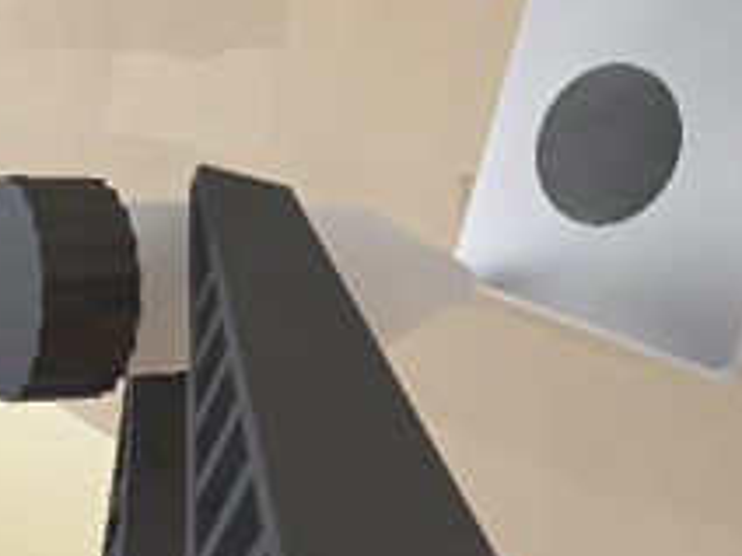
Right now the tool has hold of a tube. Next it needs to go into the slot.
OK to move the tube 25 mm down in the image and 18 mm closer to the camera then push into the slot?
No. That move goes the wrong way. Tilt the tube's rear end 9 degrees up in the image and 5 degrees closer to the camera, pivoting on its tip. Move the tube 25 mm up in the image and 18 mm closer to the camera. Then push it straight in.
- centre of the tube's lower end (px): [461, 280]
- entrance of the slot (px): [604, 144]
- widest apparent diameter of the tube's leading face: 37 px
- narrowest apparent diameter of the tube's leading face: 26 px
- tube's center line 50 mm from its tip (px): [181, 285]
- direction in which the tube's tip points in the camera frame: [0.90, 0.02, 0.44]
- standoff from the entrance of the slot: 2 mm
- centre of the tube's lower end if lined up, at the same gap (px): [595, 141]
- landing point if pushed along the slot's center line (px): [470, 281]
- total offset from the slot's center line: 30 mm
